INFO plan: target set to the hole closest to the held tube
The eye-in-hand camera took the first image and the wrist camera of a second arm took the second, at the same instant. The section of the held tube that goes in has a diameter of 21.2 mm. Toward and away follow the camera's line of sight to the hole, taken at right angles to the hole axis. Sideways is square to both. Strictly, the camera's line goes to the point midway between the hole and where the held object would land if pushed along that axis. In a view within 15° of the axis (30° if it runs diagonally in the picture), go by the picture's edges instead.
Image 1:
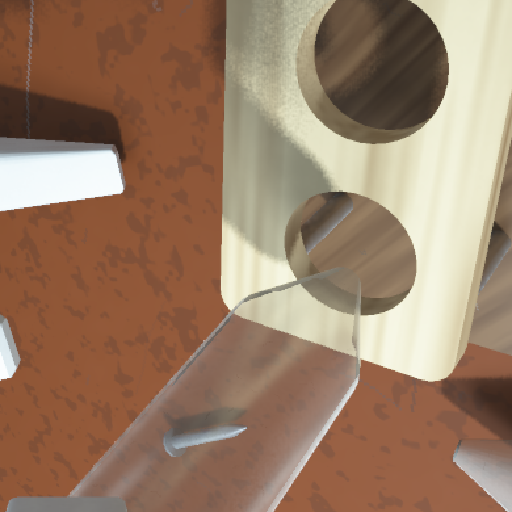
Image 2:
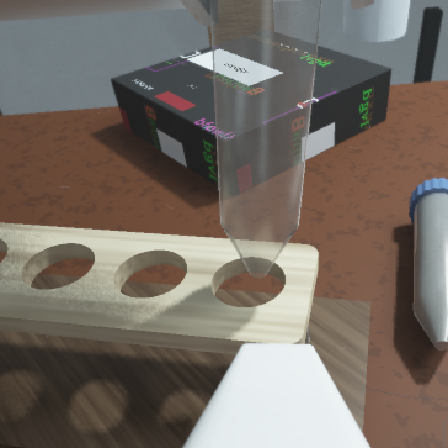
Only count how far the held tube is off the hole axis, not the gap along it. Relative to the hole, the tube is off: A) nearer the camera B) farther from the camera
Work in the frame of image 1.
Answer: B

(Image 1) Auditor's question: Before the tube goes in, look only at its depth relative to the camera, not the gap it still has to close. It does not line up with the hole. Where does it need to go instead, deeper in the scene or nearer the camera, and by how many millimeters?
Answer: Nearer the camera, 2.1 mm

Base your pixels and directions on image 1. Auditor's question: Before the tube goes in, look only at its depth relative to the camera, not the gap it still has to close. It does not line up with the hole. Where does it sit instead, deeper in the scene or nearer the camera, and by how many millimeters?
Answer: Deeper in the scene, 2.1 mm

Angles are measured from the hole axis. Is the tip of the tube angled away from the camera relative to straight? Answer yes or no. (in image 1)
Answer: no

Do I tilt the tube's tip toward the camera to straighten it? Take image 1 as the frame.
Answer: No.

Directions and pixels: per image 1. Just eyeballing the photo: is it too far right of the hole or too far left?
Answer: It's too far right.
